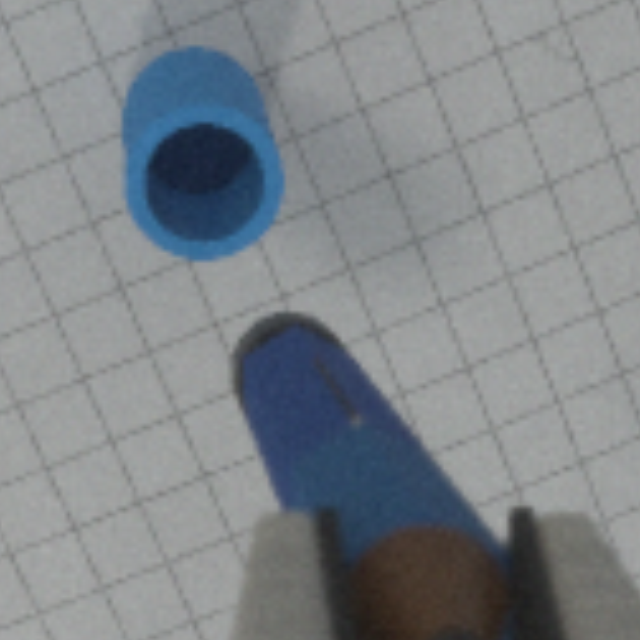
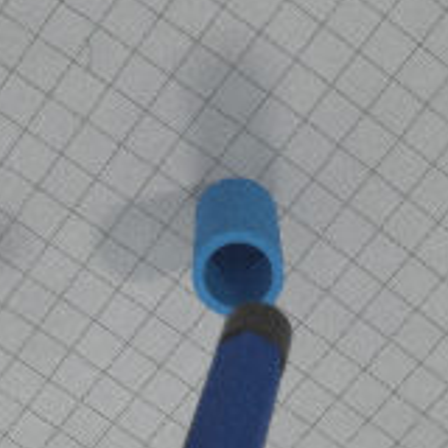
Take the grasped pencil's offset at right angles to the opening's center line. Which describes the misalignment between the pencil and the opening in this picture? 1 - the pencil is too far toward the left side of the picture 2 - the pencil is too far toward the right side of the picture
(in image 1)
2
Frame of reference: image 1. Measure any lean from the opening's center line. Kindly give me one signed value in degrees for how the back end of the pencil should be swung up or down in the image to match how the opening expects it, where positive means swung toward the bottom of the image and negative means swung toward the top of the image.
+10°
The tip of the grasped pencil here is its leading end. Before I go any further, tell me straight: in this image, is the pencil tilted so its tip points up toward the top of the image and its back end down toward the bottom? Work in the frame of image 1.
No
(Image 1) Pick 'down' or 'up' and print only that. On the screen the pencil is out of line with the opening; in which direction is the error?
down
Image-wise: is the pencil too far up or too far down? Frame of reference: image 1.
Too far down
